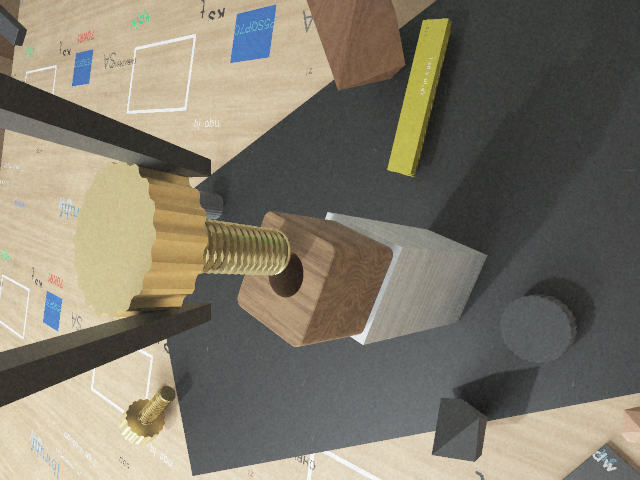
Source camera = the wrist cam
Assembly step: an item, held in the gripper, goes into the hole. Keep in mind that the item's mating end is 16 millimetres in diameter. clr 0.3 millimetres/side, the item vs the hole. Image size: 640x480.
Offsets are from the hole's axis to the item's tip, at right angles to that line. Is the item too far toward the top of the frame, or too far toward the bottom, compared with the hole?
Too far toward the top
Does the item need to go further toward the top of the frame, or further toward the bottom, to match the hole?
Further toward the bottom
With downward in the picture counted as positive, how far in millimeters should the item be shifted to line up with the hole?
+7 mm
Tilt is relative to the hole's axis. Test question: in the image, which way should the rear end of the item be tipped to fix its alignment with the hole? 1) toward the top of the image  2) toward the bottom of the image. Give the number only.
2
